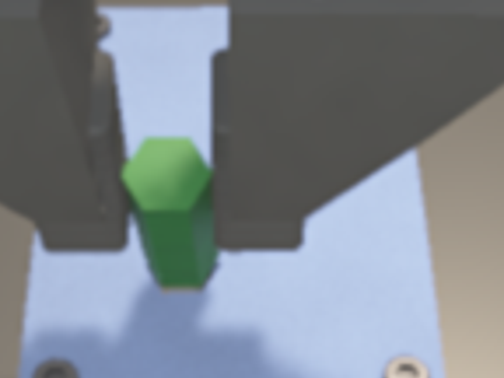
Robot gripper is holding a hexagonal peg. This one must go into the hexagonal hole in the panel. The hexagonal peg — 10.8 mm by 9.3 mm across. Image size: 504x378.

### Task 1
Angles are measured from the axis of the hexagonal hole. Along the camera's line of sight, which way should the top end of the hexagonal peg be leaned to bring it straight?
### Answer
Away from the camera

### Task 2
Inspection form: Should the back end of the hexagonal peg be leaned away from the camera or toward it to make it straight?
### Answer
The back end should be leaned 16° away from the camera.

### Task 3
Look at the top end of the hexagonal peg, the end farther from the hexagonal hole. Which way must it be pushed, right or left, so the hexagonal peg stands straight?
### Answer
Right

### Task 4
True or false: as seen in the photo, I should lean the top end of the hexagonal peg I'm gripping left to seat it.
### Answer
False

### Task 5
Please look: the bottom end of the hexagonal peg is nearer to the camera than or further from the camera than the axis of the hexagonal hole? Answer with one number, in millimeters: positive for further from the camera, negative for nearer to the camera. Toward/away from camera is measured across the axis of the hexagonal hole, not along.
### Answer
-3
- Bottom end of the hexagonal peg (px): (181, 256)
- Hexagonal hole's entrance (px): (182, 265)
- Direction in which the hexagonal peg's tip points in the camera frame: [0.01, 0.36, 0.93]
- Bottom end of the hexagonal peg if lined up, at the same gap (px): (181, 239)
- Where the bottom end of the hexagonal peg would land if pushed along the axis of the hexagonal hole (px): (183, 281)
